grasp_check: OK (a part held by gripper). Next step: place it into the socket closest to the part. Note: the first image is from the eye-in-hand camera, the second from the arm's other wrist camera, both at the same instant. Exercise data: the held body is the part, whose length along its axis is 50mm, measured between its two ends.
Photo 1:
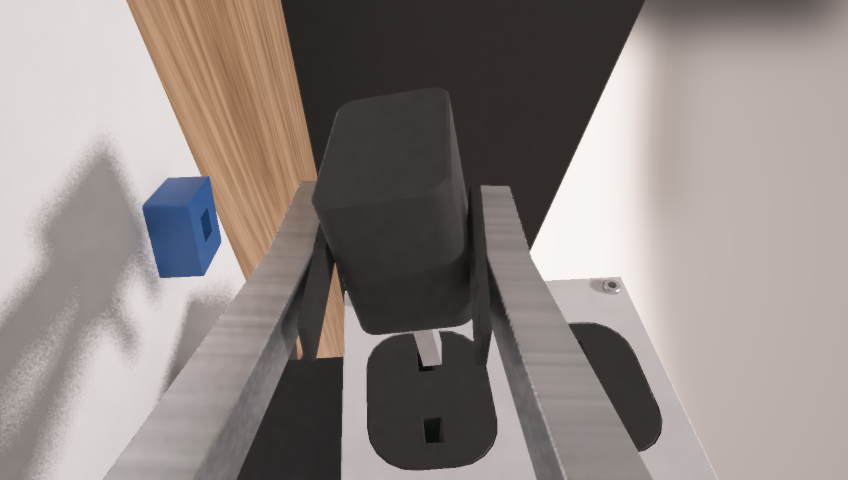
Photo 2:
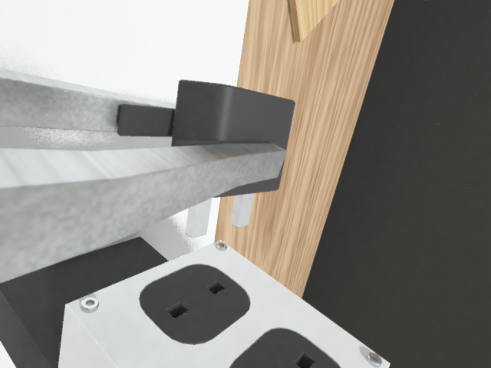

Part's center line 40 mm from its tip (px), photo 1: x=397, y=182
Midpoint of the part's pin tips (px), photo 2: x=219, y=230
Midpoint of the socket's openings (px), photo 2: x=198, y=297
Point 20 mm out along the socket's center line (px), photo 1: x=431, y=350
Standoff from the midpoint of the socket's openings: 32.8 mm
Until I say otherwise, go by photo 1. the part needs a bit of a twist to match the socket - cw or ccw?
ccw
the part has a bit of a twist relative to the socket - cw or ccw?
cw
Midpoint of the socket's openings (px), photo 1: x=429, y=393
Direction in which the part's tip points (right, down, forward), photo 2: [-0.16, 0.96, 0.22]
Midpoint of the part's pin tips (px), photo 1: x=433, y=318
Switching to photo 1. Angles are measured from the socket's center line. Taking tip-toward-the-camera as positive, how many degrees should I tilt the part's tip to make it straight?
-2 degrees
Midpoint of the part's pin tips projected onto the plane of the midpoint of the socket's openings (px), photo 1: x=429, y=393
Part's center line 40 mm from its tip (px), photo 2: x=236, y=120
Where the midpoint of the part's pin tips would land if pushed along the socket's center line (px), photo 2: x=198, y=298
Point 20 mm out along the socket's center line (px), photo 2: x=210, y=257
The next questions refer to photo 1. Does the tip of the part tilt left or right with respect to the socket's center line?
Right
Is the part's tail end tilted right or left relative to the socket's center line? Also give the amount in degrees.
Left, 12 deg
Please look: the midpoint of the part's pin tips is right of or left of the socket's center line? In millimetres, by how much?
Right, 0.1 mm
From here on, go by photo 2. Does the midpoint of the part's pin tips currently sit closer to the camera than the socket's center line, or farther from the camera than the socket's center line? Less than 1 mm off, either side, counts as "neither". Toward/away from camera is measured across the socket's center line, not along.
neither
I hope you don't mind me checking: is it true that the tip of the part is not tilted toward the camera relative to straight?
No
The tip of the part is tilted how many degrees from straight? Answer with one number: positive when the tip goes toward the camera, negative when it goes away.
+9°
